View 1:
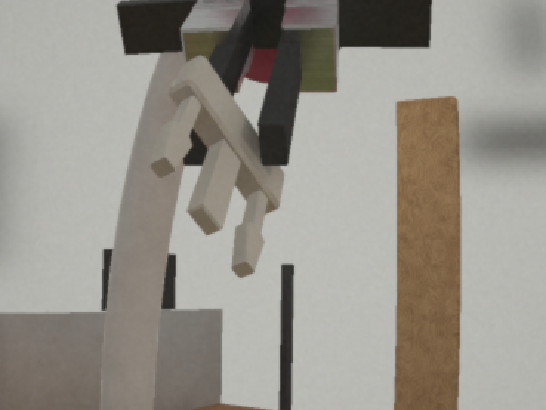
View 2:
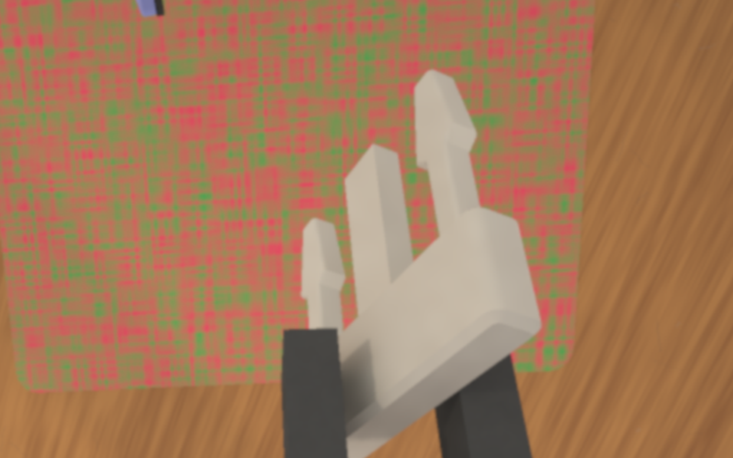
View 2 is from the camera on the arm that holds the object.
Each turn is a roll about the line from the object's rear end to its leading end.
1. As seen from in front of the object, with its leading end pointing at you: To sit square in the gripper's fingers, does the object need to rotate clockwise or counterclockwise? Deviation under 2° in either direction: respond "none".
Clockwise

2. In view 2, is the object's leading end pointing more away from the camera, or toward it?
Away

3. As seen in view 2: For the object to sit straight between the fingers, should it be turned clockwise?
No

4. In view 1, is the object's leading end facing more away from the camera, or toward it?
Toward
